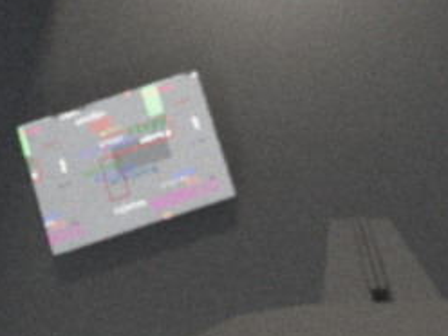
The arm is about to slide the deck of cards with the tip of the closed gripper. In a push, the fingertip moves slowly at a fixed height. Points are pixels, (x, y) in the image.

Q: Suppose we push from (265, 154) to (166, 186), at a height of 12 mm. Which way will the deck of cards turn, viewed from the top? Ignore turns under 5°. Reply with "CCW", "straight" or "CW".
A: CW
